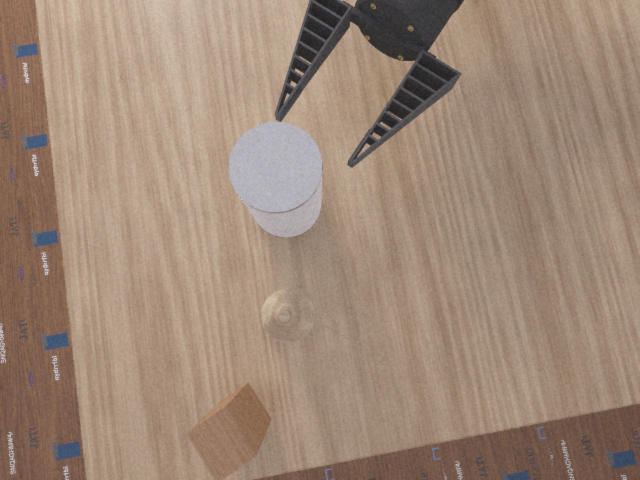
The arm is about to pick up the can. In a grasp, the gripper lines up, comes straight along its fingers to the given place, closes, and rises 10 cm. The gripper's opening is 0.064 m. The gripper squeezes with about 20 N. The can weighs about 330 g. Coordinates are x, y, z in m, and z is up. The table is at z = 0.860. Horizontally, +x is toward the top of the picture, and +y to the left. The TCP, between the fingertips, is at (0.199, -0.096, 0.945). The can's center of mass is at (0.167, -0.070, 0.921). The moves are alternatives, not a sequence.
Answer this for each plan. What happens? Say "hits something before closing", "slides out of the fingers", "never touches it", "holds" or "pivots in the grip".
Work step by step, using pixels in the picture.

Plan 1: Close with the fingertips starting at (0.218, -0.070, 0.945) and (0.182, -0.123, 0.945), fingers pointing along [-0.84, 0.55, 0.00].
Open fingertips: (280, 118) and (347, 161)
Their height above the table: 0.085 m
Way in: clear.
Between the pads: nothing. They close 0.009 m short of it.
Answer: never touches it

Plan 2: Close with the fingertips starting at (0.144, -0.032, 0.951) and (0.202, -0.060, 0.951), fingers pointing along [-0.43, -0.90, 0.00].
Open fingertips: (229, 207) and (266, 134)
Their height above the table: 0.091 m
Way in: clear.
The fingers overlap it by 0.009 m from their tips.
They meet a corner or a slope.
That's too steep for friction to hold.
Answer: slides out of the fingers
